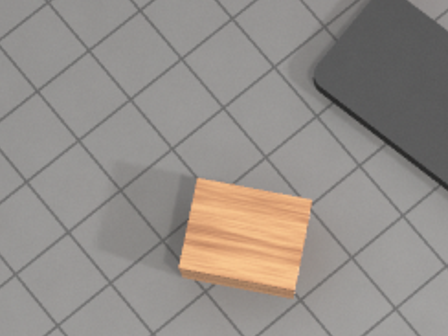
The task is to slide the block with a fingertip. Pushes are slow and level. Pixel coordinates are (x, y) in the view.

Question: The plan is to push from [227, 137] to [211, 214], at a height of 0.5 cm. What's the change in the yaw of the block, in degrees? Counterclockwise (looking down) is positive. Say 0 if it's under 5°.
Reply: 25
